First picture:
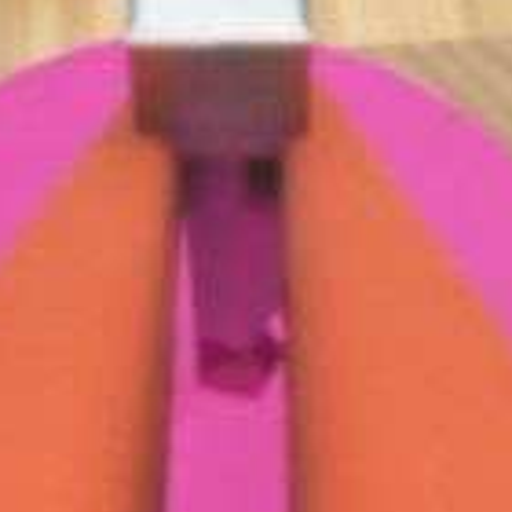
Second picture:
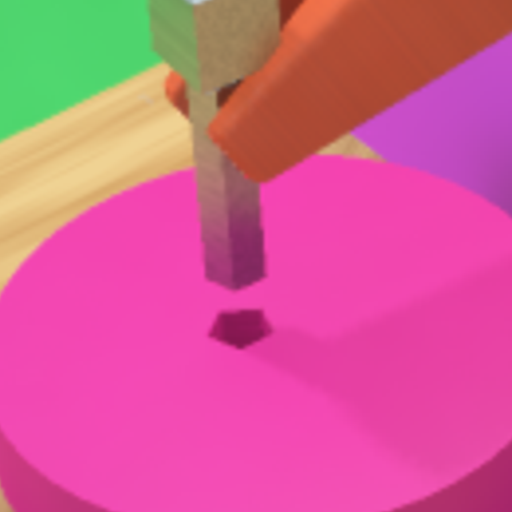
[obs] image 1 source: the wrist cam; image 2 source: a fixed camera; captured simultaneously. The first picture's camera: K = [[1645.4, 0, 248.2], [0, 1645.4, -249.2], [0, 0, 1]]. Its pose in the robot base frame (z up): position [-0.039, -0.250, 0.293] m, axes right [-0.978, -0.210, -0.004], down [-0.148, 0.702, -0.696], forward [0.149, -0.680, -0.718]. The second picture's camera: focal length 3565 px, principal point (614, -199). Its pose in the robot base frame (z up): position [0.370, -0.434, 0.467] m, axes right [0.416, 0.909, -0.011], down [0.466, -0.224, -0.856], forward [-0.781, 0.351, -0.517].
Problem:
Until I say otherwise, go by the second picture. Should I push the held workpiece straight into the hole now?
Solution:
Not yet. Turn the held workpiece 4° anticlockwise, as seen from its tail end. Then slide it straight in.
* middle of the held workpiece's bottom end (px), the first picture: (233, 307)
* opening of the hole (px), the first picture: (237, 354)
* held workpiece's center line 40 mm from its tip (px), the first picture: (223, 67)
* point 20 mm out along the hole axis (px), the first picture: (235, 258)
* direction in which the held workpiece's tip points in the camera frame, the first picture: [0.01, 0.70, 0.71]
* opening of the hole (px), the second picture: (240, 326)
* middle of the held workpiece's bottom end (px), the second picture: (236, 271)
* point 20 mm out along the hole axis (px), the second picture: (231, 216)
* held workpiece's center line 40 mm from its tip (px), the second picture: (216, 43)
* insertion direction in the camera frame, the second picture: [0.01, 0.86, 0.52]
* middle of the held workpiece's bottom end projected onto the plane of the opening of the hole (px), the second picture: (241, 327)
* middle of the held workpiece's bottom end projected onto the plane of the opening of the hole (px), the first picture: (234, 354)
